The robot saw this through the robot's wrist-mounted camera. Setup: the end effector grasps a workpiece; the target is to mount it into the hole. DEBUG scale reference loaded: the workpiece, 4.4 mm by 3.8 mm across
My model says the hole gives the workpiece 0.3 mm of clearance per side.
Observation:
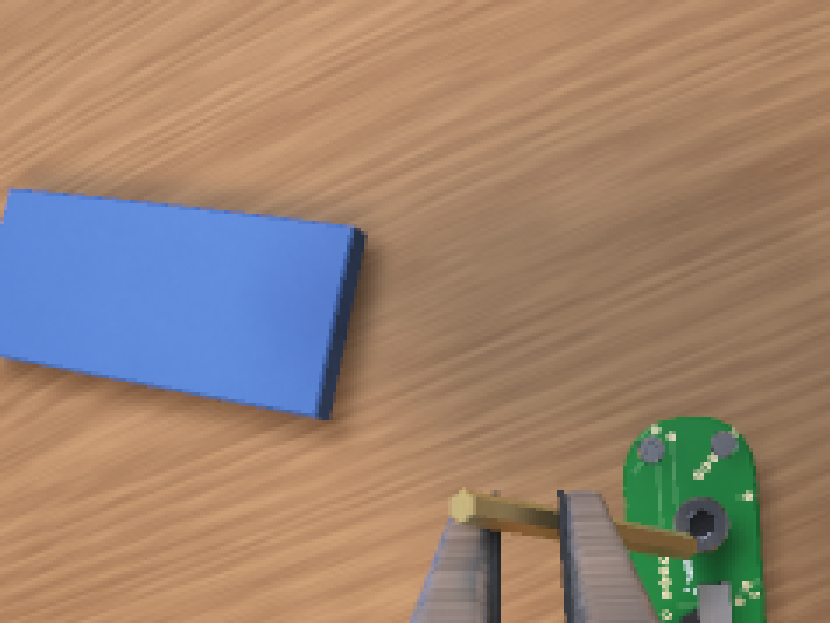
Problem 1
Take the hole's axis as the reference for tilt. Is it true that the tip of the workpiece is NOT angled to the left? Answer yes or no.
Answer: yes
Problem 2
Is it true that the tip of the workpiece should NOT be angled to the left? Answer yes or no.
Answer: no
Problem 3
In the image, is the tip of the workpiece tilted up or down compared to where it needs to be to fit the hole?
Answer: down
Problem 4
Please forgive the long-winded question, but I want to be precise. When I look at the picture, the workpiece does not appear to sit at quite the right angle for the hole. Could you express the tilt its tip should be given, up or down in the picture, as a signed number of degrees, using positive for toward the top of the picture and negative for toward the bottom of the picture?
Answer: +7.4°
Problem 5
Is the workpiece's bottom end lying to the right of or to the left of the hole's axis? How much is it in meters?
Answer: 0.0023 m left
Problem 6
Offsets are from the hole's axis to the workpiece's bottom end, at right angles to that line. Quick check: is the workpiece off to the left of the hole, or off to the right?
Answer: It's off to the left.
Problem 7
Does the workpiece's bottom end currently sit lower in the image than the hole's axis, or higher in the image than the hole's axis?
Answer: lower
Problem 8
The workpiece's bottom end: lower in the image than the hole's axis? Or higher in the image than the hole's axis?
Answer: lower
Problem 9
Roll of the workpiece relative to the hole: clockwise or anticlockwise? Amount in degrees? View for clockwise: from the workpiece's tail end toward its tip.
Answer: Can't tell exactly from this view: probably between 7.0° clockwise and 25.0° anticlockwise. A closer look or another angle would help.
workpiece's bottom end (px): [687, 546]
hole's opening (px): [701, 524]
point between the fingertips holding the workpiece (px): [528, 501]
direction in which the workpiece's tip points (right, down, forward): [0.60, 0.18, 0.78]
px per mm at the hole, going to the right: 5.9
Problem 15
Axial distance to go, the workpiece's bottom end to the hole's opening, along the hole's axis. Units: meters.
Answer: Hard to tell when looking along the axis: probably 0.0000 to 0.0150 m. A side view would settle it.
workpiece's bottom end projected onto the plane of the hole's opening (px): [688, 544]
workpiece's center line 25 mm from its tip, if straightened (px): [684, 555]
